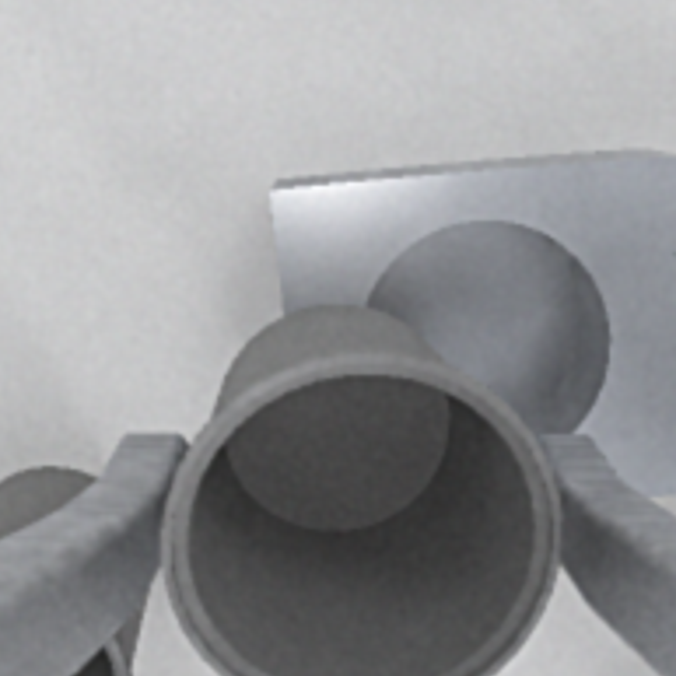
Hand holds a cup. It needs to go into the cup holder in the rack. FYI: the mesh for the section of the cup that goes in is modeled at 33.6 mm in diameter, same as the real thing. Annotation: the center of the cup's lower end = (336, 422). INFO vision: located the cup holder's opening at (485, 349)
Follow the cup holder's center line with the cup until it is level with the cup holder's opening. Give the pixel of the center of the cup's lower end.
(335, 417)
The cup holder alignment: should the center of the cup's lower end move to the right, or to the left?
right
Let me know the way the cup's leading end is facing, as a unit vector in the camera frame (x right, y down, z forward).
[0.02, -0.25, 0.97]
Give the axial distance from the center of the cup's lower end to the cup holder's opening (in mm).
2.7
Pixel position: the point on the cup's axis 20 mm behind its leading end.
(346, 468)
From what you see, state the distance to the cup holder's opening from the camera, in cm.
15.7 cm
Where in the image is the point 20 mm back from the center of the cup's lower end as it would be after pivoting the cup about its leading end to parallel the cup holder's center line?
(338, 468)
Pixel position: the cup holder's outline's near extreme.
(447, 226)
